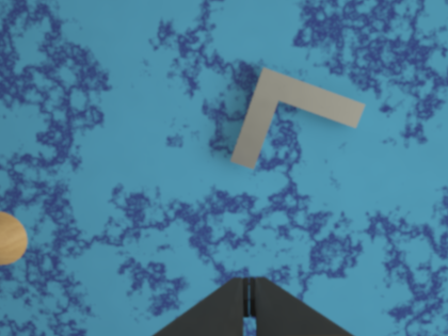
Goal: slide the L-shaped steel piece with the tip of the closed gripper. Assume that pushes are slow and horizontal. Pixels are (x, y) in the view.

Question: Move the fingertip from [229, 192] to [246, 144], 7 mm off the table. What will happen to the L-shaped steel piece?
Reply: It slides, and turns clockwise by about 5° (seen from above).
